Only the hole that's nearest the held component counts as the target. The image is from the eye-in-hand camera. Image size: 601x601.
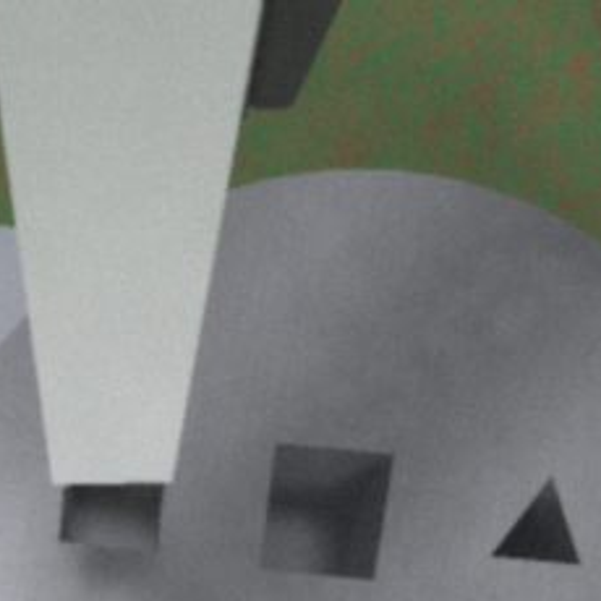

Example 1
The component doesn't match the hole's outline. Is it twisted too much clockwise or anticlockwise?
anticlockwise
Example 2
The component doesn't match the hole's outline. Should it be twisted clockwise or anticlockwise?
clockwise
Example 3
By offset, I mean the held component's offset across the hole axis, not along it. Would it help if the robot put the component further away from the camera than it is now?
Yes
